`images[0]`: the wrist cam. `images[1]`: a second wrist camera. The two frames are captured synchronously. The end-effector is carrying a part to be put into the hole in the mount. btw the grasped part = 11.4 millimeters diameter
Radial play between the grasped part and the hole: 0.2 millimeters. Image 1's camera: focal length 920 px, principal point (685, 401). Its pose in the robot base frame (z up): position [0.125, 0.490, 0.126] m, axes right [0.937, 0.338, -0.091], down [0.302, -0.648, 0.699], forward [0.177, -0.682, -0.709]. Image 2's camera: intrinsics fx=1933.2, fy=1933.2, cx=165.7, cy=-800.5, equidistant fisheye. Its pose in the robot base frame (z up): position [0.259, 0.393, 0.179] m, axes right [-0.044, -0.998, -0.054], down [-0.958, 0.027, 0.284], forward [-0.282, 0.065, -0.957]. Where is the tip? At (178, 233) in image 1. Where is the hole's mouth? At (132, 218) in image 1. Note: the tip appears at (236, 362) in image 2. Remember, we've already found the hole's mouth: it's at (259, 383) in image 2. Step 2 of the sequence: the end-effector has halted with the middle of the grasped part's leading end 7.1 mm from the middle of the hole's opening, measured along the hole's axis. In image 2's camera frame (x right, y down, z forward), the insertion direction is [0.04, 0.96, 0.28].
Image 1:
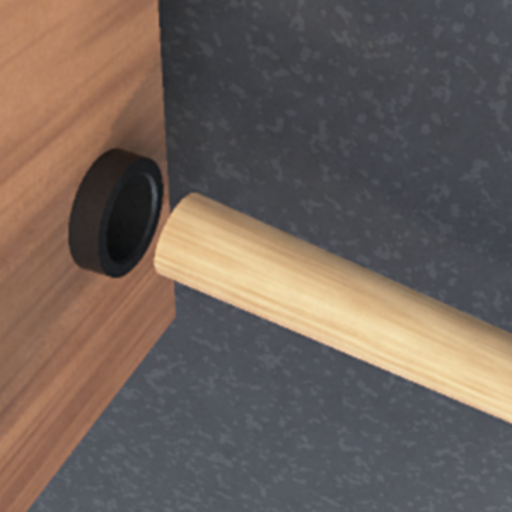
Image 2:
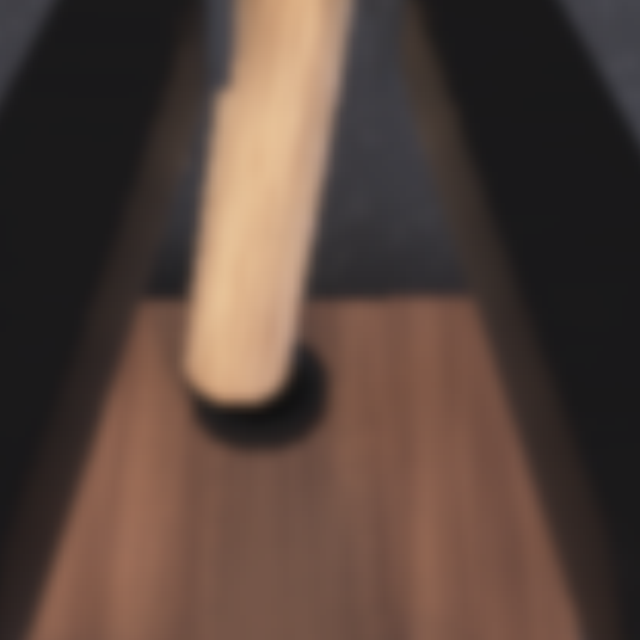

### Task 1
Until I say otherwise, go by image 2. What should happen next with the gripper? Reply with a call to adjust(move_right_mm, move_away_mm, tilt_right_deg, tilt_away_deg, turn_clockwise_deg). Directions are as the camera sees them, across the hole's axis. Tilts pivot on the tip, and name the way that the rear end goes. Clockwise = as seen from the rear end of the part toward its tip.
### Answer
adjust(2.6, 2.4, -6, 3, 0)
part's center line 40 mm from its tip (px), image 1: (471, 360)
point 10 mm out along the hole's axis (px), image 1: (211, 243)
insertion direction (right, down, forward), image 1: [-0.94, -0.30, -0.18]
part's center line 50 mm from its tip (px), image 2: (280, 66)
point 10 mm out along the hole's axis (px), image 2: (258, 331)
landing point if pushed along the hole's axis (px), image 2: (237, 399)
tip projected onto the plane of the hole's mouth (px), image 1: (120, 214)
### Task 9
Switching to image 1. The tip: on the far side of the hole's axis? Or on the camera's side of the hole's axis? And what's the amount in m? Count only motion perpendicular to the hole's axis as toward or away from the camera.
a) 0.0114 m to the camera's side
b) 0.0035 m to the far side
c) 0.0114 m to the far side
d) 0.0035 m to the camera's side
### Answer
d
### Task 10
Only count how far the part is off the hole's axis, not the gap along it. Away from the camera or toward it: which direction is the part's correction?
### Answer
Away from the camera.
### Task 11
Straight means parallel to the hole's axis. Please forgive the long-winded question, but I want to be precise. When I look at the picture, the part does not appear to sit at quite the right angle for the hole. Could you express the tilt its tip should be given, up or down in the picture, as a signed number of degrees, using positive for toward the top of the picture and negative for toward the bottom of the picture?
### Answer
-6°
